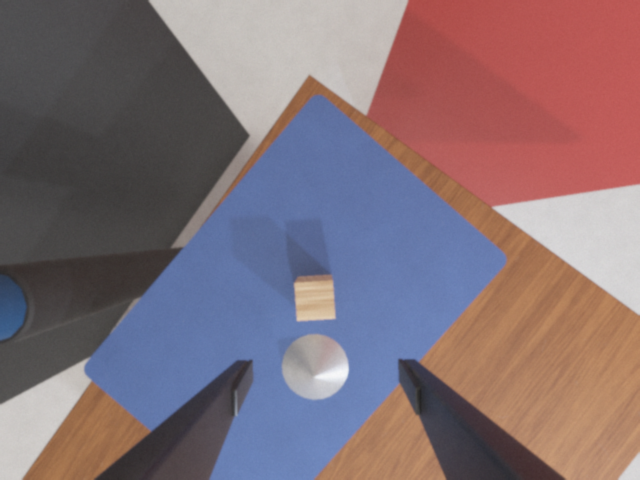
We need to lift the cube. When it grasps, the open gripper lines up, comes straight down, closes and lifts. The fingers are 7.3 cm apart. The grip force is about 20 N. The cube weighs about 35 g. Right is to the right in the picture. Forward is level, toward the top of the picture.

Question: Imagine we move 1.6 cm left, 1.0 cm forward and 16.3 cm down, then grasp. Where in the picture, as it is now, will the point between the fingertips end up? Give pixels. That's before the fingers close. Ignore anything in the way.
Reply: [309, 287]

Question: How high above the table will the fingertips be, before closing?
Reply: 1.7 cm

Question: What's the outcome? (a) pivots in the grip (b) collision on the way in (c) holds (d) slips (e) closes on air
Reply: c

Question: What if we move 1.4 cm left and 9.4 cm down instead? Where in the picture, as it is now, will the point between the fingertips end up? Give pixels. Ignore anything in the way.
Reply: [308, 314]

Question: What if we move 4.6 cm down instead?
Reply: [325, 336]
